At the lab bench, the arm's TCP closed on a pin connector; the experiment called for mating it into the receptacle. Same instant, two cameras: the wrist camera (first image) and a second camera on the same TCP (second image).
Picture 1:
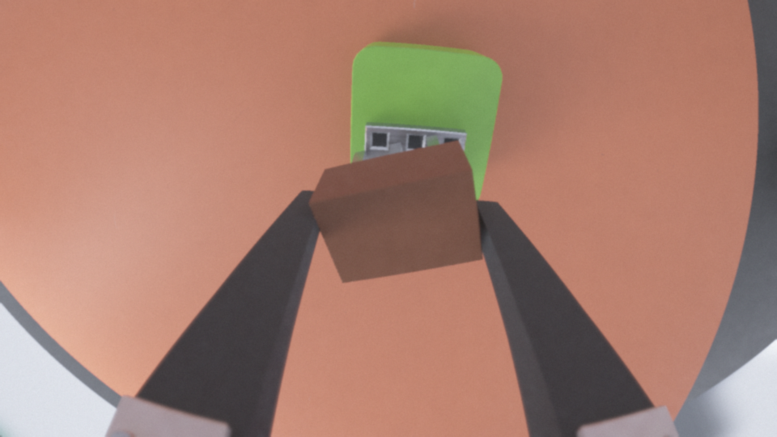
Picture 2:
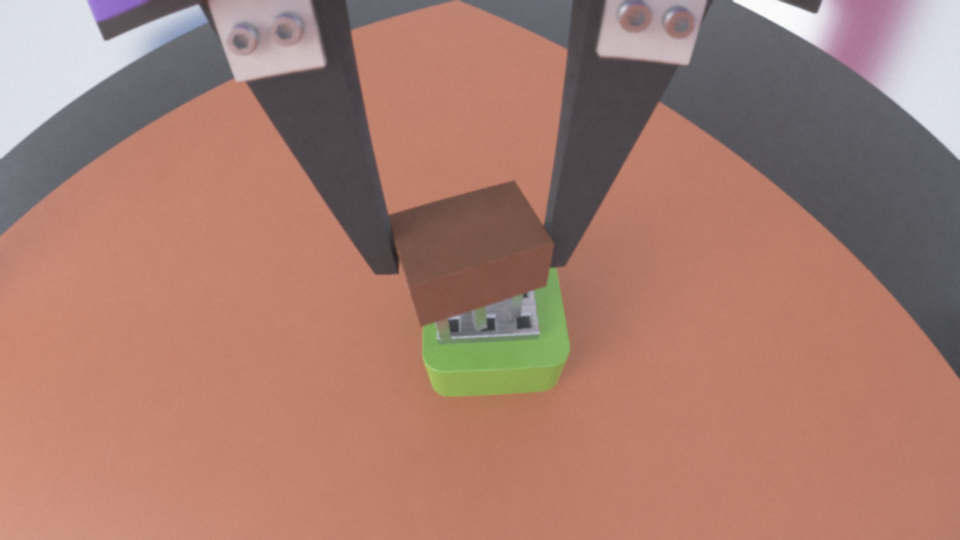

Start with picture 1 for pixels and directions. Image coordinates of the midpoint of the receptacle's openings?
(414, 159)

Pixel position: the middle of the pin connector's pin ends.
(400, 164)

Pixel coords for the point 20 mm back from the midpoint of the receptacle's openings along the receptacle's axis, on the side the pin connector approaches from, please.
(417, 186)

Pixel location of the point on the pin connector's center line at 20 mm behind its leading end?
(400, 192)

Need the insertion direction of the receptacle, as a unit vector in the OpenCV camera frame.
[0.02, -0.54, 0.84]

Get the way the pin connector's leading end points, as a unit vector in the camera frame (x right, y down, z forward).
[0.03, -0.53, 0.85]

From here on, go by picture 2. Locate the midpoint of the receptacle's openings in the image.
(486, 307)

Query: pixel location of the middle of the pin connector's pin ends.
(473, 310)

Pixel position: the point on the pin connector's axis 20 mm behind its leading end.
(470, 275)

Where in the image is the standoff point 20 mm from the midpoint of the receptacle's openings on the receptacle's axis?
(486, 273)

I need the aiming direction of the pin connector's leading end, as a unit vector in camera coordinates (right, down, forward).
[0.03, 0.59, 0.81]

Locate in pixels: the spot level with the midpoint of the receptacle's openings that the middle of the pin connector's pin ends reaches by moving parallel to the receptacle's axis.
(473, 312)

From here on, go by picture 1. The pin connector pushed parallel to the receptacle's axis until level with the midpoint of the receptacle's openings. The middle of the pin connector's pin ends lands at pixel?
(400, 163)

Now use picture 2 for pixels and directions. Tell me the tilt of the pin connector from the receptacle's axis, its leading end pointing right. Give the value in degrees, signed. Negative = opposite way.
1

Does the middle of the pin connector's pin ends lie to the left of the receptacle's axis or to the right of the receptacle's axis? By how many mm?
4 mm left

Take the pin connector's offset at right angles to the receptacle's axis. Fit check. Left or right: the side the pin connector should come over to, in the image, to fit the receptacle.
Right

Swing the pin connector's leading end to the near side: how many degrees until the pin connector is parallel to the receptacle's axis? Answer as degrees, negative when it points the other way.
-1

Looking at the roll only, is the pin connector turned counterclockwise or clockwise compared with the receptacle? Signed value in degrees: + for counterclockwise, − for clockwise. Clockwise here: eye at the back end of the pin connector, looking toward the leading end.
17

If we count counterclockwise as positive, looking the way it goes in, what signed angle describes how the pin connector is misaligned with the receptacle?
17°

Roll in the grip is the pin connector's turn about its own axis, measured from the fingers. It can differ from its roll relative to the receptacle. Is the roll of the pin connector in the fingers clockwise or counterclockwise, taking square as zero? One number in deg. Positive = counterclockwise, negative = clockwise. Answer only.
17

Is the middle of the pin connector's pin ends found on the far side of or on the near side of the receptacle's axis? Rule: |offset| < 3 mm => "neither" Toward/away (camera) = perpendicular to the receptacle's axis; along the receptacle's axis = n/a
neither

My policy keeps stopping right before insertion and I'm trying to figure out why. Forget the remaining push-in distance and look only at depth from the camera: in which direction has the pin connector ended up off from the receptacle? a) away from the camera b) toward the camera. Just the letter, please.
b
